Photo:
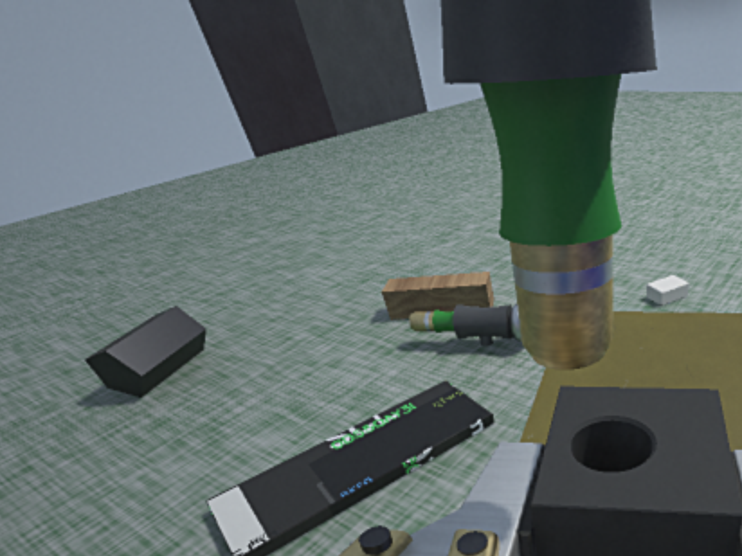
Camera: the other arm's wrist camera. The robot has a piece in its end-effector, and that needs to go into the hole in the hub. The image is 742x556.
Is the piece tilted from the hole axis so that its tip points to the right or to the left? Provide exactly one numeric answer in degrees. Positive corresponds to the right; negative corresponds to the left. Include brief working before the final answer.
Tip at (568, 351)
30 mm back along its center line: (552, 100)
If it were straight, that would be at (552, 101)
The difference has a component of 0.6 px to the left
At about 9.39 px/mm, that's 0.6 / 9.39 = 0.1 mm
Its rear end leans asin(0.1 / 30) = 0° that way
So: 0
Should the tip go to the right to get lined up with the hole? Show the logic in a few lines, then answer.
Tip at (568, 351), hole at (611, 442)
Gap along the axis ≈ 21.7 mm
Pushed straight in, it lands at (575, 465)
Its miss has a component of 36.3 px to the left
Scale that way ≈ 5.81 px/mm
Offset = 36.3 / 5.81 = 6.2 mm
So: Yes
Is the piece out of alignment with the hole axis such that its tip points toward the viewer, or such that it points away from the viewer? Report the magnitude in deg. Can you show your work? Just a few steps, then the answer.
If it were straight, the piece would be seen about 61° from end-on
It's seen about 63° from end-on
Its rear end leans 63 - 61 = 2° away from the viewer, so its tip points toward the viewer
So: Toward, 2°
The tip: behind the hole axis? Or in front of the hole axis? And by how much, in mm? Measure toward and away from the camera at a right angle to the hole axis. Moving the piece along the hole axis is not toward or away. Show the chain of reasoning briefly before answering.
Tip at (568, 351), hole at (611, 442)
Gap along the axis ≈ 21.7 mm
Pushed straight in, it lands at (575, 465)
Its miss has a component of 22.7 px toward the viewer
Scale that way ≈ 3.76 px/mm
Offset = 22.7 / 3.76 = 6.0 mm
So: In front, 6.0 mm
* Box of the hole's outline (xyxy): [570, 417, 652, 469]
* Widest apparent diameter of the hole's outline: 82 px
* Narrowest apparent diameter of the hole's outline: 52 px
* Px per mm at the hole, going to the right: 5.7
